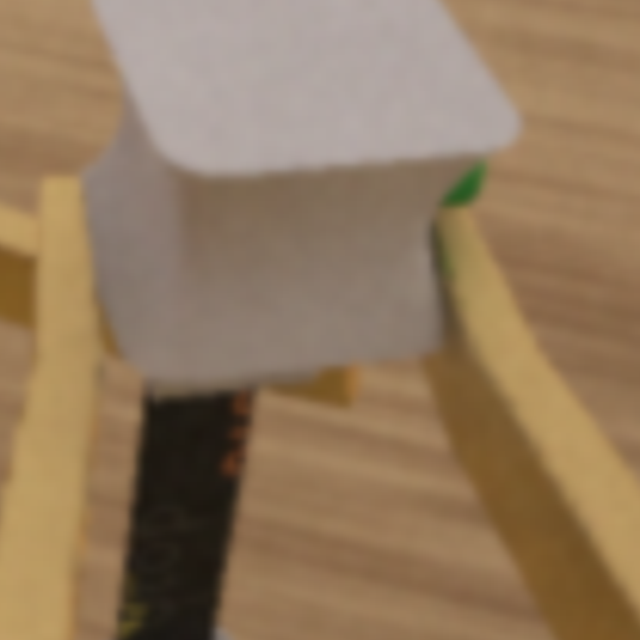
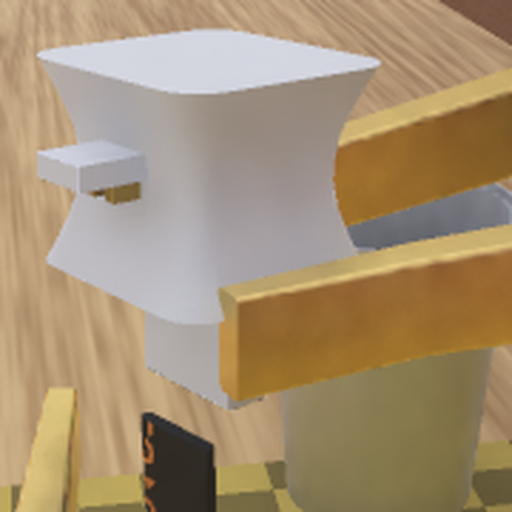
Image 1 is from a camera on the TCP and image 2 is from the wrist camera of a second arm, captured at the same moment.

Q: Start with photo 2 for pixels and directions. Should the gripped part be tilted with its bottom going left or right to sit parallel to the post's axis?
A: right

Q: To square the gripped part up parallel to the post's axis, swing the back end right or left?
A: left

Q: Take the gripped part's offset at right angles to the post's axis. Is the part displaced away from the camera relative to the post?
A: Yes

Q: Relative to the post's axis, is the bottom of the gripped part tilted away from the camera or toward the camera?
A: toward

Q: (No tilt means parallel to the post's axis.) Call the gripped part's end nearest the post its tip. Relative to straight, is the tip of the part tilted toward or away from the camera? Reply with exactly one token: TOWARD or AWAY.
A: TOWARD

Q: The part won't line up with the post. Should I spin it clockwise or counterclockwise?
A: Spin it 4.0° counterclockwise.

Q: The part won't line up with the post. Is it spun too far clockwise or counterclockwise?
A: It's spun 4.0° too far clockwise.

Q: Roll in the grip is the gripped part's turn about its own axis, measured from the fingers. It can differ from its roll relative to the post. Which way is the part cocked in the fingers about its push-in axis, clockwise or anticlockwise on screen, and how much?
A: anticlockwise, 10.2°

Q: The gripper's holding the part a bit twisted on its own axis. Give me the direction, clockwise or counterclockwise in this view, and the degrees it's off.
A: Counterclockwise, 10.2°

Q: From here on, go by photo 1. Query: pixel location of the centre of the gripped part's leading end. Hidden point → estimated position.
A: (225, 369)

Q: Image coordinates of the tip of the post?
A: (203, 373)

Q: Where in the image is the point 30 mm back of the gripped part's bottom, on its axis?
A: (277, 141)

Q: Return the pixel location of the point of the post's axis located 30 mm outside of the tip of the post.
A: (236, 143)

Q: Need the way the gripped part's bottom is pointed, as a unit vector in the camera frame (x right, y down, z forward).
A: [-0.04, 0.75, 0.66]

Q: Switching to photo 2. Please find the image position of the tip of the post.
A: (176, 430)

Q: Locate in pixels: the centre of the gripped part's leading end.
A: (203, 383)

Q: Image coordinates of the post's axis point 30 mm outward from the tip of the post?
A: (167, 199)

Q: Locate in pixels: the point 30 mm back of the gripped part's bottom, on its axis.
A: (205, 144)

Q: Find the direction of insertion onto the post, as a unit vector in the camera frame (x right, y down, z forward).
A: [0.03, 0.88, 0.47]

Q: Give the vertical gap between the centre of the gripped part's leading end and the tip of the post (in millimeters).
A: 4.8 mm

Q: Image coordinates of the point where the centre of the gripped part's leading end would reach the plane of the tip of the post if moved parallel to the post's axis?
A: (204, 417)

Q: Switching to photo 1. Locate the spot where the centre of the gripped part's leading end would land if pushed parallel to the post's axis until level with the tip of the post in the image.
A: (220, 403)

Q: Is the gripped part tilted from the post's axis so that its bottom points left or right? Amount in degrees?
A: left, 2.7 degrees
